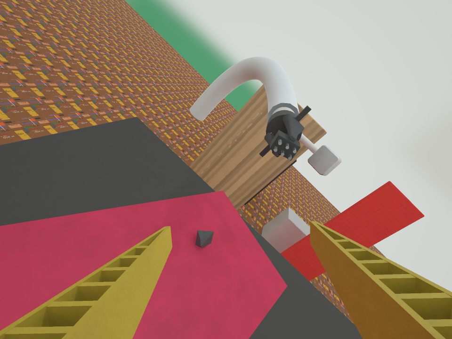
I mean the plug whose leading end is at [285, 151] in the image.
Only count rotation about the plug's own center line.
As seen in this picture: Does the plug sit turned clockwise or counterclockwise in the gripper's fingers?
counterclockwise
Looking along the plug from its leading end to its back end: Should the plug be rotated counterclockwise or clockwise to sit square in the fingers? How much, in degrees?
clockwise, 12 deg
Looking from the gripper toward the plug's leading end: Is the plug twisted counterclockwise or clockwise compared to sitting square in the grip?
clockwise
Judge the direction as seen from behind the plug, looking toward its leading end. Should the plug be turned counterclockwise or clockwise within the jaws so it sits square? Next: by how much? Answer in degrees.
counterclockwise, 12 deg
